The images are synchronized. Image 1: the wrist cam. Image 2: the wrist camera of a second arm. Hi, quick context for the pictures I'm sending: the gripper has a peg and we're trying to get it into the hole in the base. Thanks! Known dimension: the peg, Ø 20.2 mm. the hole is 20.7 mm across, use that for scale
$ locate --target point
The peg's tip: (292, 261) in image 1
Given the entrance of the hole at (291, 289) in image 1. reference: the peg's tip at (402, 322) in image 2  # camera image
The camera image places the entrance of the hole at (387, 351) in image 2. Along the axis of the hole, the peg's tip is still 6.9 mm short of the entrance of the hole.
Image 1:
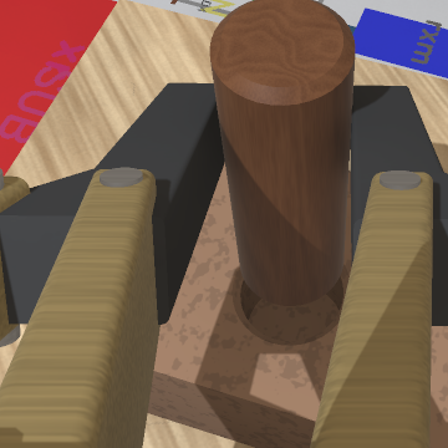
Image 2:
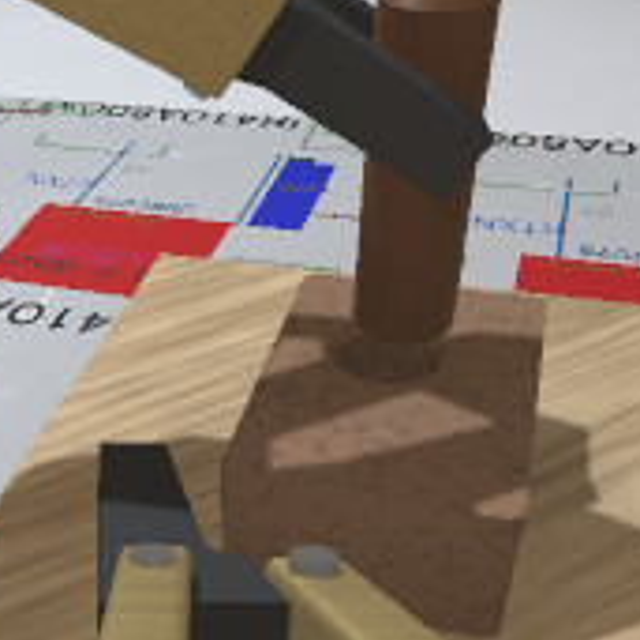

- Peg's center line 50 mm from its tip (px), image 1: (285, 107)
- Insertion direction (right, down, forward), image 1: [-0.03, 0.60, 0.80]
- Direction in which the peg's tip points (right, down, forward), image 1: [-0.05, 0.60, 0.80]
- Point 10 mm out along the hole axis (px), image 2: (391, 309)
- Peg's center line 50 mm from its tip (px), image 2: (429, 75)
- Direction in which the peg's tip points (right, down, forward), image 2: [0.06, 0.77, 0.64]
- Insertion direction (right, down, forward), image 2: [0.06, 0.78, 0.62]
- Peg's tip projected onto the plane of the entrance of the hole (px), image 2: (398, 351)
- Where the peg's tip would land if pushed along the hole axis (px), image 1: (293, 278)

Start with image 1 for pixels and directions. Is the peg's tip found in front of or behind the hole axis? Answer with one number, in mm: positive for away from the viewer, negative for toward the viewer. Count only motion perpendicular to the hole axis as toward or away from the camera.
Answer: +2

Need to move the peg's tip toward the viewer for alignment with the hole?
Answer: Yes
